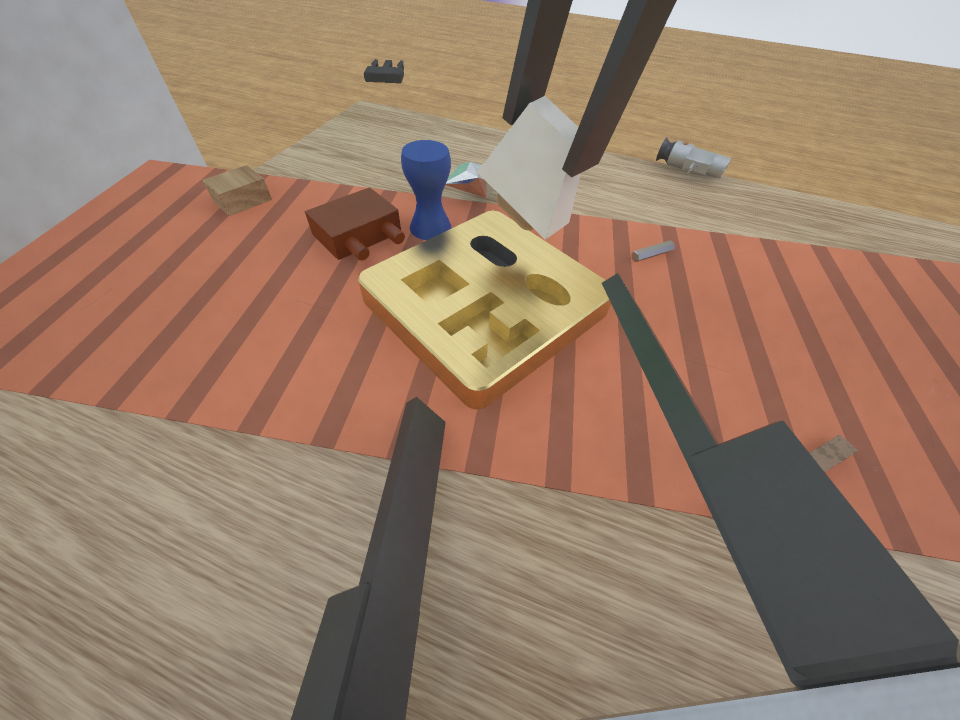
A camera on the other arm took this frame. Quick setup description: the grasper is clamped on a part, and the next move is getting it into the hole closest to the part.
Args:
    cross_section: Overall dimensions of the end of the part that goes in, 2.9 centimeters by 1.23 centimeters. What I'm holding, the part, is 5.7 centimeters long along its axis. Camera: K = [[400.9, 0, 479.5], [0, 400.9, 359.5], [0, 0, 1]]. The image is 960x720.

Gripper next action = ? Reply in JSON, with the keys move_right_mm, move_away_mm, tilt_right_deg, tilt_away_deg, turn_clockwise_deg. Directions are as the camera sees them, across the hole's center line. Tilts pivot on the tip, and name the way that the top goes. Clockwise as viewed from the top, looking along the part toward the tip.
{"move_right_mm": -11.2, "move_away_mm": -9.3, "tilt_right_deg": -13, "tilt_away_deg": 14, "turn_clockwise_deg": 5}

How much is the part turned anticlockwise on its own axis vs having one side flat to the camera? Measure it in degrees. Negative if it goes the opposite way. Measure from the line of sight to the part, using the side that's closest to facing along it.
-25

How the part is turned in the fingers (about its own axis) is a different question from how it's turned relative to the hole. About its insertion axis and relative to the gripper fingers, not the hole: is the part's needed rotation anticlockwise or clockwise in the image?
clockwise

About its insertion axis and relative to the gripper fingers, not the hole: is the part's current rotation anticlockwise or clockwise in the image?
anticlockwise

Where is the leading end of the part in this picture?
[516, 212]

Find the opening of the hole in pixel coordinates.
[493, 250]

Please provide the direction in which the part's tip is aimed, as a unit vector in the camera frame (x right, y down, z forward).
[-0.24, 0.37, 0.90]

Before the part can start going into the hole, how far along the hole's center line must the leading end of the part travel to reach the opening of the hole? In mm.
20.4 mm

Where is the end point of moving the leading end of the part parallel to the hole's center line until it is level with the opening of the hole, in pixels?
[513, 242]

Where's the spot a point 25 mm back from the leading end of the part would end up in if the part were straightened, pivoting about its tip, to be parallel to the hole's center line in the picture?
[522, 168]

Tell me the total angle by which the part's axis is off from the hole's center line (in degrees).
19
